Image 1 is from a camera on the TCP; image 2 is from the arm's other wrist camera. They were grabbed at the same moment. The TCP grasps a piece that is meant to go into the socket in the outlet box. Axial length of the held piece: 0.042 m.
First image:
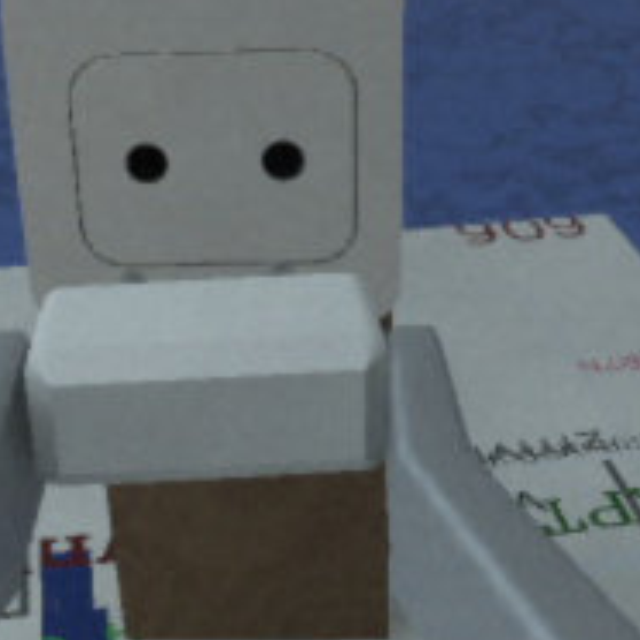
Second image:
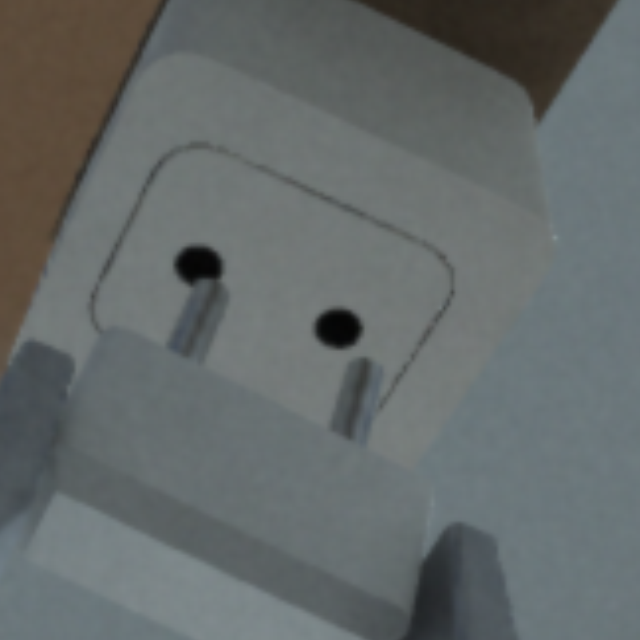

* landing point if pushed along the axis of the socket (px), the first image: (216, 218)
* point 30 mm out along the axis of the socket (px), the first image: (195, 255)
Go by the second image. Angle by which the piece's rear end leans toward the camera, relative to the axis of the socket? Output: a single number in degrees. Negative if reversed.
-5
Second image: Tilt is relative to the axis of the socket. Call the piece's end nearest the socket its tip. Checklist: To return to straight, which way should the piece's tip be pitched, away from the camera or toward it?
The tip should be pitched 5° away from the camera.
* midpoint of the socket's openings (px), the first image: (214, 162)
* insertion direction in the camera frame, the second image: [0.04, -0.60, 0.80]
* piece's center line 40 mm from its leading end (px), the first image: (209, 415)
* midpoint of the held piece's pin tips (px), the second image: (289, 331)
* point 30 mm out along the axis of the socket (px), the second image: (247, 441)
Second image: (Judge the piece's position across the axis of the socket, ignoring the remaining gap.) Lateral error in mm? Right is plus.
2.8 mm
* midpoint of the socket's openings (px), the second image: (269, 297)
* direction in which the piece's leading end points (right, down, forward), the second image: [0.17, -0.64, 0.75]
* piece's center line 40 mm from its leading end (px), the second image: (200, 586)
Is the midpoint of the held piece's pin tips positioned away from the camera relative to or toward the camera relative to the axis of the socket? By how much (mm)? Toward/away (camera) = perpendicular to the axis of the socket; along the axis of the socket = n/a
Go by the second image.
toward, 8.0 mm
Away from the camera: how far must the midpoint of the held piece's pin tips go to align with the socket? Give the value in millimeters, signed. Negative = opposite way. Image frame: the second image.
8.0
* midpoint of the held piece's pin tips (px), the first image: (205, 280)
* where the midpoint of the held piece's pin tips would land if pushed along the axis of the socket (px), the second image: (300, 245)
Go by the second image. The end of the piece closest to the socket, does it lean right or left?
It leans right.
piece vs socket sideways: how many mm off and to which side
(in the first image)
1.8 mm, right
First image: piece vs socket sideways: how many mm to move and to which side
1.8 mm, left
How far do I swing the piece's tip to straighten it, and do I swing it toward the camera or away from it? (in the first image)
8°, toward the camera
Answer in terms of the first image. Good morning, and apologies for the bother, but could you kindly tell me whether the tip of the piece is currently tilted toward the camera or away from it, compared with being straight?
Away
